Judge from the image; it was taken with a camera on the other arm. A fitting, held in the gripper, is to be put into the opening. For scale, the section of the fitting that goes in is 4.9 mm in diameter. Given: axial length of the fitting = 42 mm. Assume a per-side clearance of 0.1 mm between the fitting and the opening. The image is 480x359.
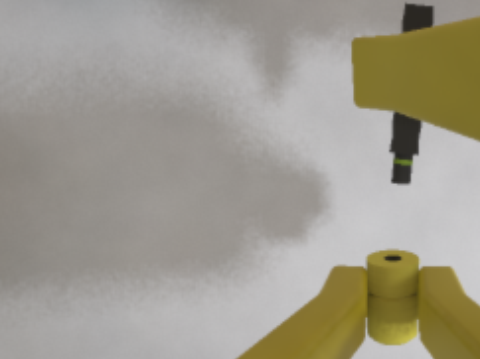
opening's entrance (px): (392, 258)
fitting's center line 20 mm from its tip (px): (409, 103)
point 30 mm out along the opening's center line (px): (393, 149)
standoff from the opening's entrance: 22.0 mm
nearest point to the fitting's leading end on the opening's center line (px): (393, 179)
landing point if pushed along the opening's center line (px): (399, 264)

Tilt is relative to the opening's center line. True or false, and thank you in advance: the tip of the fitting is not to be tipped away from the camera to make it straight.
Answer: False

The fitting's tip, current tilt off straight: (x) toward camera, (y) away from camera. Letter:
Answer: x

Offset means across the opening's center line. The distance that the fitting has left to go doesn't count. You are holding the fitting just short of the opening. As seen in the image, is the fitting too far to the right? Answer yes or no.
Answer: Yes

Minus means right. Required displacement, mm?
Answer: 1.9 mm

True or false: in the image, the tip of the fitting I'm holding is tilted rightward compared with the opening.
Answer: False

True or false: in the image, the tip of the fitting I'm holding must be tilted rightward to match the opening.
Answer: True

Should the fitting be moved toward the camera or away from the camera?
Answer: away from the camera

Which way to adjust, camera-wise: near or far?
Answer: Far.
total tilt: 10°
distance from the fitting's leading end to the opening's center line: 5.2 mm
